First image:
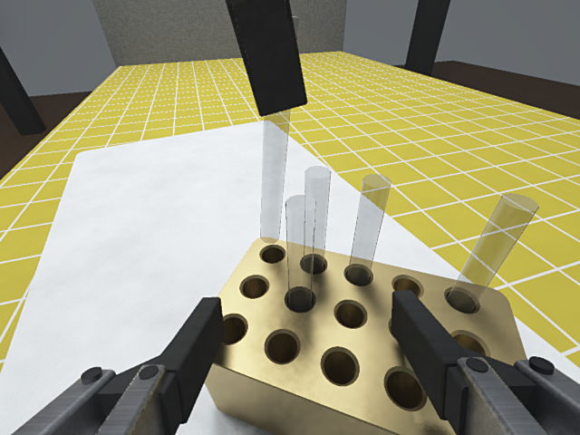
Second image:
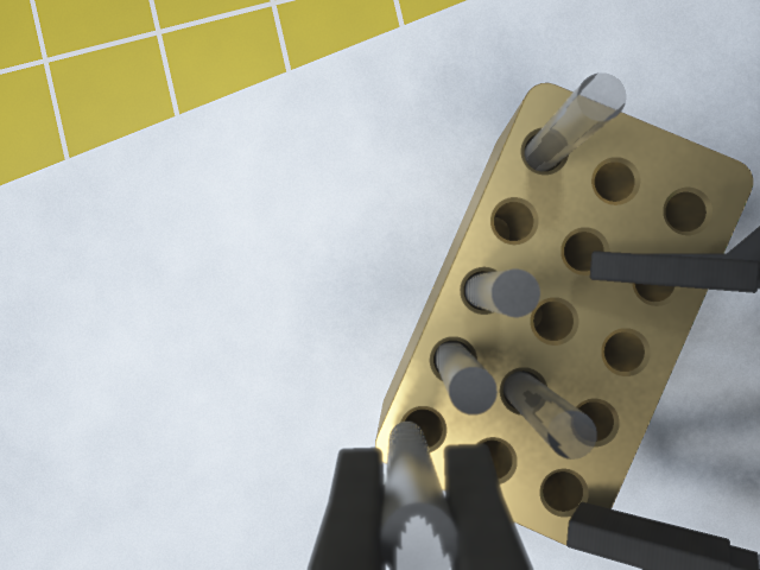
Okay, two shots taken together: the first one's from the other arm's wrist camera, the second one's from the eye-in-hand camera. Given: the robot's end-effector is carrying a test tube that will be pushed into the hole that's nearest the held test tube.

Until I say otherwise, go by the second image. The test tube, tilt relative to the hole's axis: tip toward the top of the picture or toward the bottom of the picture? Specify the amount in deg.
6° down
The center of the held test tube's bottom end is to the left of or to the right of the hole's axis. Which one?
left
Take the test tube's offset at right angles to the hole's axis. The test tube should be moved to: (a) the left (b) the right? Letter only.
b
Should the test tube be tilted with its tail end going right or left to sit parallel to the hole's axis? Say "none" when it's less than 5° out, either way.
none
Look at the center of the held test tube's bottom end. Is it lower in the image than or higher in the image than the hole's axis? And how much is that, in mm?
1.1 mm lower
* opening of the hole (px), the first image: [272, 253]
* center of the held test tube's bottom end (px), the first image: [269, 237]
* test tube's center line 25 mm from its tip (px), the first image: [271, 201]
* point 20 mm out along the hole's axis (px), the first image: [270, 226]
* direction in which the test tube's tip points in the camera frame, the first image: [-0.09, 0.78, 0.62]
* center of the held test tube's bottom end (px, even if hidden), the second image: [406, 439]
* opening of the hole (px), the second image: [423, 429]
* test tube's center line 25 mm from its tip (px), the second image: [408, 452]
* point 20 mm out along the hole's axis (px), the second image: [425, 446]
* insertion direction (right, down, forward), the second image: [0.04, 0.01, 1.00]
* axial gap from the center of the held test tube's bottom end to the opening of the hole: 7.8 mm
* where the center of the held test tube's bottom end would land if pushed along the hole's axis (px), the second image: [406, 433]
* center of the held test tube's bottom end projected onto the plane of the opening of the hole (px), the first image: [270, 247]
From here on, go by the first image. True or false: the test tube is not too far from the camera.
False
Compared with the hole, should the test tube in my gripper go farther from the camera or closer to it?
It should go closer to the camera.
